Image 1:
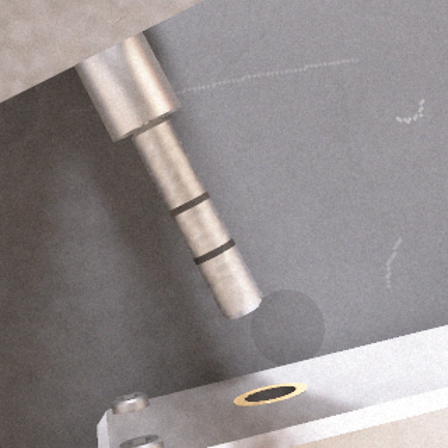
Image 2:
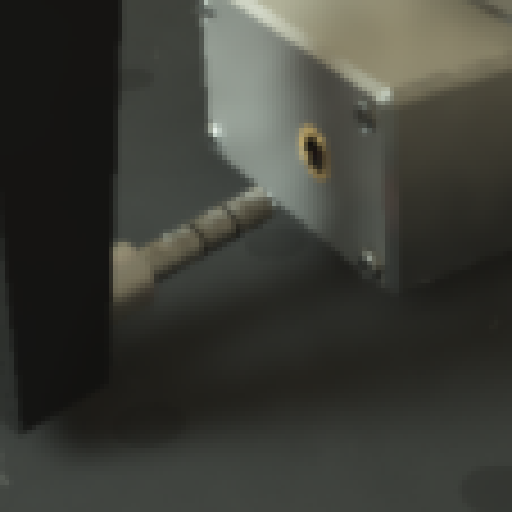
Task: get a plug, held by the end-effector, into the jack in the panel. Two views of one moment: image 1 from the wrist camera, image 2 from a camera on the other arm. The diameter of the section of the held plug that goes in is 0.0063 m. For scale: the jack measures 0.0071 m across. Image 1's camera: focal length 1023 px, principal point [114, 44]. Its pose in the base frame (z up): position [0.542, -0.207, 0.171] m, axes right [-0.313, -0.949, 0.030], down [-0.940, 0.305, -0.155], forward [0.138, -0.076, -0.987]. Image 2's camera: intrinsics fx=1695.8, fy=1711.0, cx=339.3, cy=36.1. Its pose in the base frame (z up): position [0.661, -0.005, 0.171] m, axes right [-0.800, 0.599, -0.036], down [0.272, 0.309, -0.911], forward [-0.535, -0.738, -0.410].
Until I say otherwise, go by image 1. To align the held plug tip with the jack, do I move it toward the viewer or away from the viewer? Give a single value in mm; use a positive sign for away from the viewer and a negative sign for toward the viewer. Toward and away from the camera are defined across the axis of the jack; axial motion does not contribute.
-6.5

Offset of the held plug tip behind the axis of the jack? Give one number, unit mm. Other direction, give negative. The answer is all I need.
6.5

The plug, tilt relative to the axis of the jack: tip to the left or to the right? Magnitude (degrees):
14° right

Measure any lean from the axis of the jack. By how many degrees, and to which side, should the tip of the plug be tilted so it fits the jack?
14° to the left
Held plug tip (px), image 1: [245, 311]
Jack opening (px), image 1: [270, 394]
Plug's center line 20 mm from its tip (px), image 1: [179, 185]
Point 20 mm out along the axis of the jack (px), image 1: [234, 246]
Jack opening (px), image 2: [314, 153]
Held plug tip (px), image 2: [265, 202]
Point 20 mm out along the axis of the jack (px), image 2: [214, 186]
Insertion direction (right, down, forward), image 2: [0.85, -0.24, 0.47]
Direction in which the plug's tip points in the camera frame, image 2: [0.69, -0.33, 0.64]
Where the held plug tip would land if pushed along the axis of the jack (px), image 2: [315, 185]
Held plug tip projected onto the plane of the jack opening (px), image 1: [263, 385]
